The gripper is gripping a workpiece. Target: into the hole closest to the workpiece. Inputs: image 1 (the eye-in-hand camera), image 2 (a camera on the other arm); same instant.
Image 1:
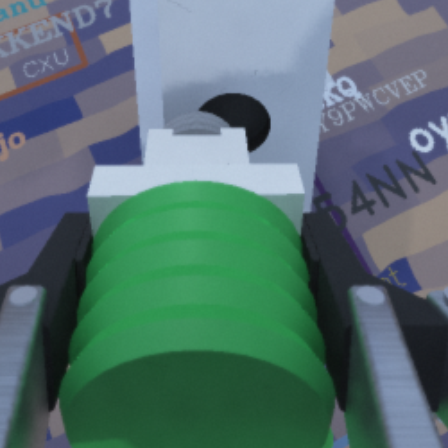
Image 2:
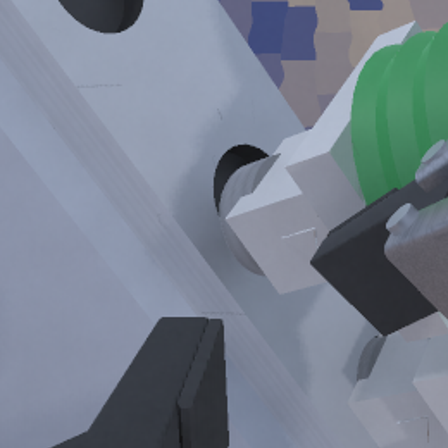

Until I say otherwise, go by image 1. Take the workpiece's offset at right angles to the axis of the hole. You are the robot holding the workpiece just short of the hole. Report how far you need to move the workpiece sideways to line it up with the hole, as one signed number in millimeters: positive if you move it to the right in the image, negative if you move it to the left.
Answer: +10.9 mm
